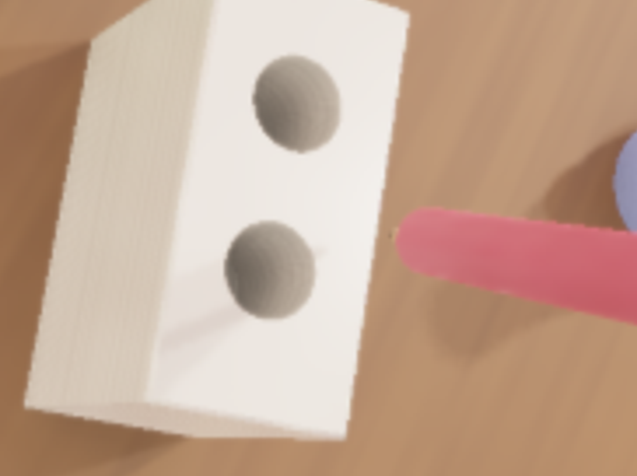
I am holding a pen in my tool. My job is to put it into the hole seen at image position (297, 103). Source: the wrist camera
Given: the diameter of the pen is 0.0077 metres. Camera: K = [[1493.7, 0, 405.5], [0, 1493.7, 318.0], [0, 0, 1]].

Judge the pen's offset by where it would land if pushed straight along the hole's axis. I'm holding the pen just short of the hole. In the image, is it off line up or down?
down

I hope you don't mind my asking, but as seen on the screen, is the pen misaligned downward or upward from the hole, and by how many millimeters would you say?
Downward, 18.8 mm

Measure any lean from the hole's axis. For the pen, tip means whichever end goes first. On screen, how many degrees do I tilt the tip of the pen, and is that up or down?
6.6°, down

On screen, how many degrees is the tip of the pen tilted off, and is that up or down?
6.6°, up

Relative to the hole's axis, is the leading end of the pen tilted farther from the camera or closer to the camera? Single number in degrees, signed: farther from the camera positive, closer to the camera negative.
12.1

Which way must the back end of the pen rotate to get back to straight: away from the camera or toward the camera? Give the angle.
Away from the camera, 12.1°

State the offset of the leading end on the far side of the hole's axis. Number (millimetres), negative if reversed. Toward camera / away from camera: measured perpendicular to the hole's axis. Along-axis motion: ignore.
2.6

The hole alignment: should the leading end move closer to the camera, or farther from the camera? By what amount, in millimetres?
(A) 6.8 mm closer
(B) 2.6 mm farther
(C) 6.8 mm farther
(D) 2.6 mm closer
D

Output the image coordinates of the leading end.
(393, 234)

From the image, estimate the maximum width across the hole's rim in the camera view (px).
100 px

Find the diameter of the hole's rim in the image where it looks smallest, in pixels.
87 px

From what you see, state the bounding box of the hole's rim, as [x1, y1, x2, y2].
[252, 55, 341, 152]

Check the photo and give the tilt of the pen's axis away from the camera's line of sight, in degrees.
20.4°

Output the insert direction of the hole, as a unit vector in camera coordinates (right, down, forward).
[-0.50, 0.06, 0.86]

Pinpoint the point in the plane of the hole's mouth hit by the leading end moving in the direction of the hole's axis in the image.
(361, 241)

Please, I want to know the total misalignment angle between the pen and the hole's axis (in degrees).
13.7°
